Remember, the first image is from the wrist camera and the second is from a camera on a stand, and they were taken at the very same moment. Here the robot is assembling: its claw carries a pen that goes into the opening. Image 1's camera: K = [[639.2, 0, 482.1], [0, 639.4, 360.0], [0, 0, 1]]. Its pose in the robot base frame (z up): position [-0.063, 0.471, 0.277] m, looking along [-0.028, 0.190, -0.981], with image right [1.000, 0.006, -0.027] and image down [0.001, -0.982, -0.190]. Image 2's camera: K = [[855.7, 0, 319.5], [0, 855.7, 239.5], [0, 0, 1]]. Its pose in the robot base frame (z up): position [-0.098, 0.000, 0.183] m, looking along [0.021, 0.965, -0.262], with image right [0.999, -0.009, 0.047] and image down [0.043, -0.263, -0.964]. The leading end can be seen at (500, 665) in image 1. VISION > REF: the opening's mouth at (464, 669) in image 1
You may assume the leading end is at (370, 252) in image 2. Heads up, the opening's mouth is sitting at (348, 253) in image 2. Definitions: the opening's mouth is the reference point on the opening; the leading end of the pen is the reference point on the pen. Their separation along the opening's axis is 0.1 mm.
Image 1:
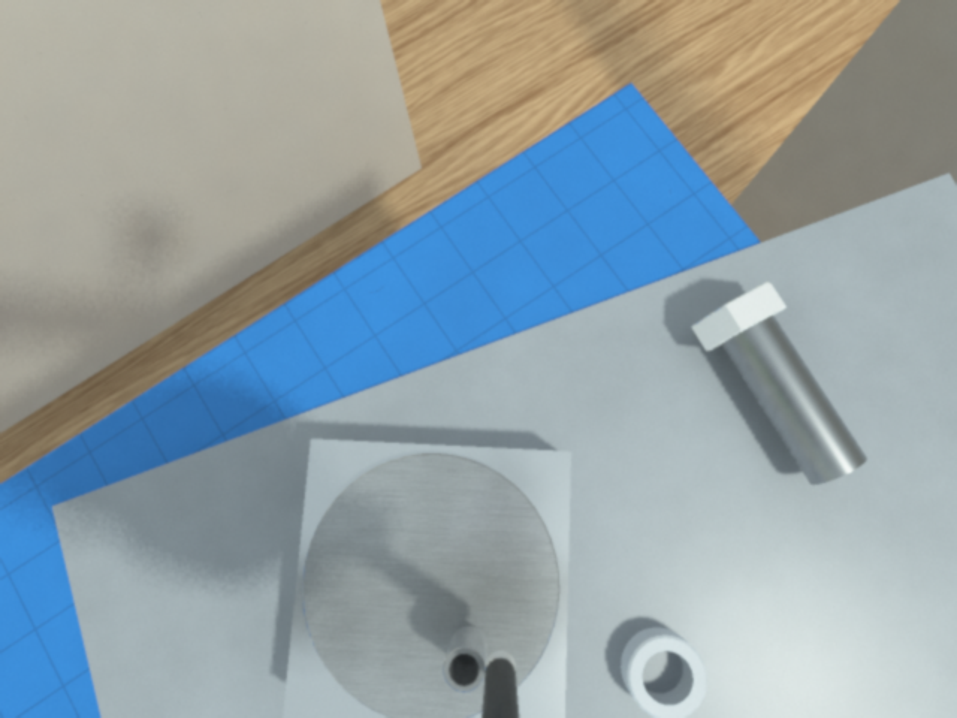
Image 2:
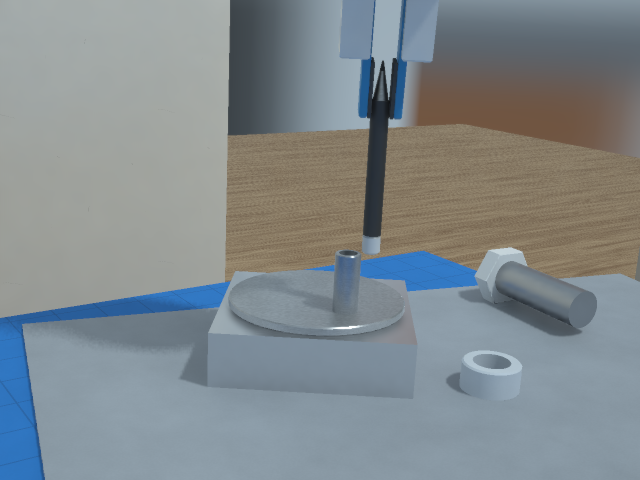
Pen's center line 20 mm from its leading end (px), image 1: (500, 685)
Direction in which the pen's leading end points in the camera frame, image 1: [0.03, 0.19, 0.98]
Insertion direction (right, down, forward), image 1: [0.03, 0.19, 0.98]
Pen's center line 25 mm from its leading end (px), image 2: (373, 204)
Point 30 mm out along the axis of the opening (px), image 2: (351, 194)
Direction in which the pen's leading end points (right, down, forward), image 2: [-0.05, 0.96, 0.26]
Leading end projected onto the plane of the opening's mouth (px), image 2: (370, 253)
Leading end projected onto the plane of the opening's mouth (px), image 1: (500, 665)
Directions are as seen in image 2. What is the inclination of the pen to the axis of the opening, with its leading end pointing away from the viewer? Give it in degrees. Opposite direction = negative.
0.0
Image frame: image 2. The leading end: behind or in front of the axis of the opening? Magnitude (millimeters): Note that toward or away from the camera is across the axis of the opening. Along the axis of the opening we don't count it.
2.3 mm behind
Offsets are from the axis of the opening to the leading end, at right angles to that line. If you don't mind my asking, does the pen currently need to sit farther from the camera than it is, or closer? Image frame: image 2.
closer
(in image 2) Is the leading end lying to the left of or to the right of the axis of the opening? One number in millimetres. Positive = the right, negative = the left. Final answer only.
11.2
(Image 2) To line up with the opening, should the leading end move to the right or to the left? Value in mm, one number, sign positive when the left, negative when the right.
11.2
